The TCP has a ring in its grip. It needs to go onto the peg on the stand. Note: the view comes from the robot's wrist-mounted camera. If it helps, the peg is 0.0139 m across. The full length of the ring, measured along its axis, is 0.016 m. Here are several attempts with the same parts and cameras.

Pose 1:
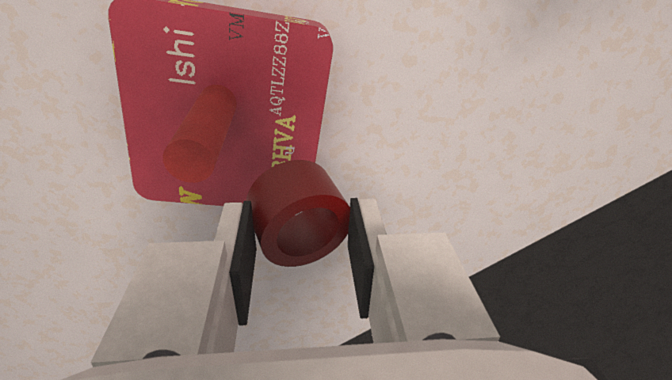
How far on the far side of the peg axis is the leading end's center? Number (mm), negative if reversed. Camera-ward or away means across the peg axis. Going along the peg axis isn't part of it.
0.6
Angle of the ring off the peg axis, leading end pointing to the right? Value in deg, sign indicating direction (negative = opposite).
-20
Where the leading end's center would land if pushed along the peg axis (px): [289, 186]

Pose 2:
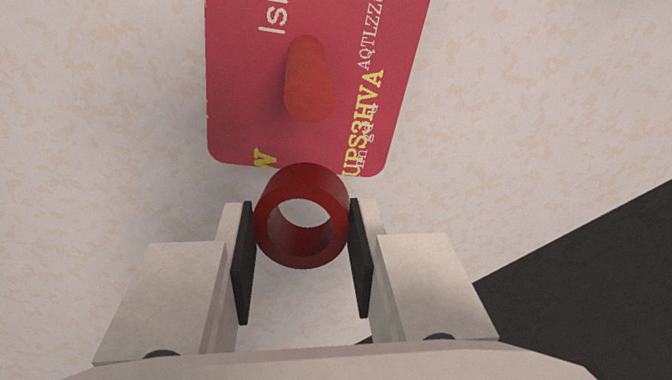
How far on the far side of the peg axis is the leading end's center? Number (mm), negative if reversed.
30.2
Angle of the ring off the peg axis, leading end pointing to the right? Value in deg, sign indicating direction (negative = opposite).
7
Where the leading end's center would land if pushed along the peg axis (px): [306, 194]

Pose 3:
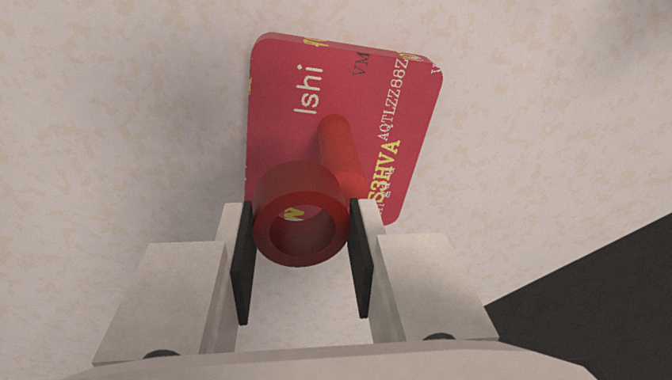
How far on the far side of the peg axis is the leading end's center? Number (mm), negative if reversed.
-4.8
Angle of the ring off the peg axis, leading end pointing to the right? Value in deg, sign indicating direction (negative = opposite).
-4
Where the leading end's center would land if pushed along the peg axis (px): [297, 183]

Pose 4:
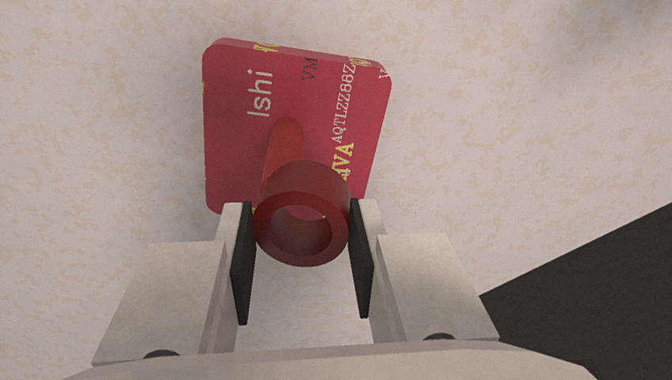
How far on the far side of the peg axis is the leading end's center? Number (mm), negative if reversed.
-7.4
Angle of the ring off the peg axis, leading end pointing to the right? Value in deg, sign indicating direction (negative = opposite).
8
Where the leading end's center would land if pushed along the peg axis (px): [308, 173]

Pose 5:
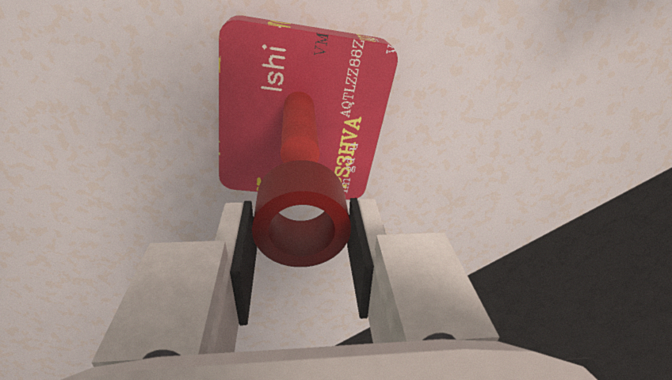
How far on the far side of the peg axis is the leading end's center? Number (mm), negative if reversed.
0.0
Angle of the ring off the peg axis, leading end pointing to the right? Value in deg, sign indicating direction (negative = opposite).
0
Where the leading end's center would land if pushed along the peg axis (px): [300, 154]

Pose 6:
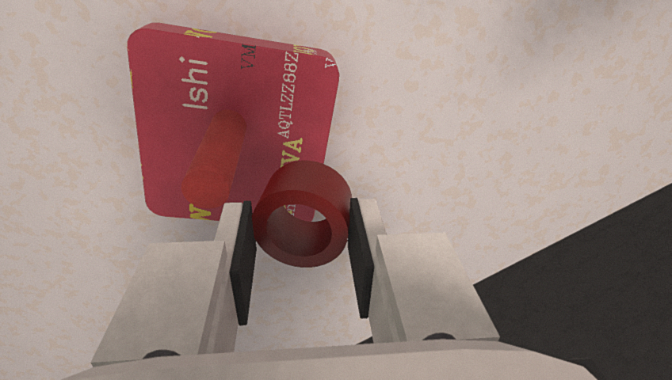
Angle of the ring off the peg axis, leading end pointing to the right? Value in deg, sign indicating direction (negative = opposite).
12
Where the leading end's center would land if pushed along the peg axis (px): [308, 188]
